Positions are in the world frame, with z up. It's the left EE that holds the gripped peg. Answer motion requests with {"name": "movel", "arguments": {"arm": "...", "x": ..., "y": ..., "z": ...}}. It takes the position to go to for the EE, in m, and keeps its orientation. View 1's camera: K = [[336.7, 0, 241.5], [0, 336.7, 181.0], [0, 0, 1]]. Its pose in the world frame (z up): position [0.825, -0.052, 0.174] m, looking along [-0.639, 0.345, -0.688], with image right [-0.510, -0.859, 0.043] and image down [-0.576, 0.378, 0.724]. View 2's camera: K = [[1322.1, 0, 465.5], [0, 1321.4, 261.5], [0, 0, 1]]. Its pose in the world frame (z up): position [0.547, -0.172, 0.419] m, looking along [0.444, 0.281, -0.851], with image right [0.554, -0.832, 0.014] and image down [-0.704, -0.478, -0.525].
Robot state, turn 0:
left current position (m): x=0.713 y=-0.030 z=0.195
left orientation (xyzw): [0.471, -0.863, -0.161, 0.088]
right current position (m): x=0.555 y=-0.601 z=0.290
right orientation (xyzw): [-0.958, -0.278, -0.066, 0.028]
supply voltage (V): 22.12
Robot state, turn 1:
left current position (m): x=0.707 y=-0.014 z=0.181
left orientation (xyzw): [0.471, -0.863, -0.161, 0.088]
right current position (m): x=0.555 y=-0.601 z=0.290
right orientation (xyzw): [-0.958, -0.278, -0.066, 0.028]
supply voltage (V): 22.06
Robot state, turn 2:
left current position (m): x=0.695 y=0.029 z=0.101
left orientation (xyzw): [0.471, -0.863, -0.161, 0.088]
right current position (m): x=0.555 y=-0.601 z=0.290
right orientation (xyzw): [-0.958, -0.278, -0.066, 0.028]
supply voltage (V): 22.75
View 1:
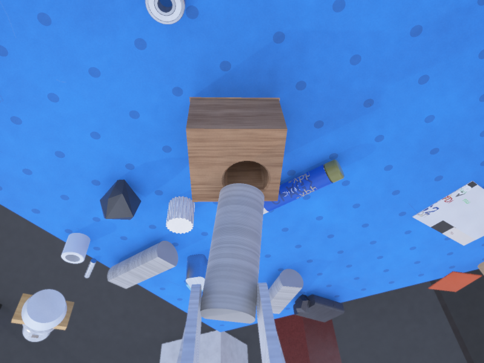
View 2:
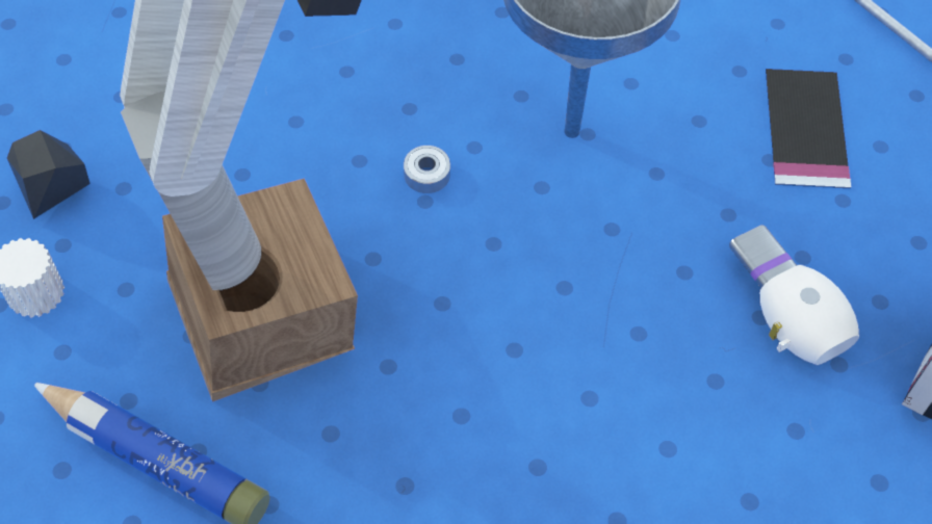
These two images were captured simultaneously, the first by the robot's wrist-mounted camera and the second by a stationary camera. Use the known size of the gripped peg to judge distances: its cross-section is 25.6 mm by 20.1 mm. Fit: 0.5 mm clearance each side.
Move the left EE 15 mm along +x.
{"name": "movel", "arguments": {"arm": "left", "x": 0.710, "y": 0.029, "z": 0.101}}

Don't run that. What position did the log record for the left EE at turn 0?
x=0.713 y=-0.030 z=0.195

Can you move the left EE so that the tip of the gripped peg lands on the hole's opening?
{"name": "movel", "arguments": {"arm": "left", "x": 0.696, "y": 0.025, "z": 0.091}}
